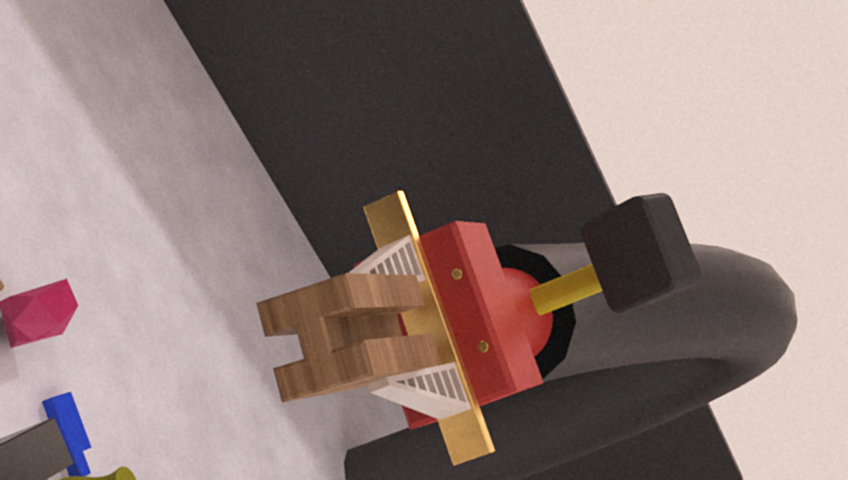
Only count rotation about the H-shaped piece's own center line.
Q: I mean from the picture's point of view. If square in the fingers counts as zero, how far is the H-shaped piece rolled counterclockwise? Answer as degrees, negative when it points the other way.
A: -4
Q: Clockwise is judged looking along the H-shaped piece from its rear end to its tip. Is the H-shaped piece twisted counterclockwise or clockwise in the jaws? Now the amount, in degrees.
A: 4° counterclockwise
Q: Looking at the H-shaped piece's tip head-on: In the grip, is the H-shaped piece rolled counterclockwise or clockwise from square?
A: Clockwise
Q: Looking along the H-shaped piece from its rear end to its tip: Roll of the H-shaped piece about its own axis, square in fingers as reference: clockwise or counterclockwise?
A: Counterclockwise
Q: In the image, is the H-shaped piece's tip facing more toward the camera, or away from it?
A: Toward
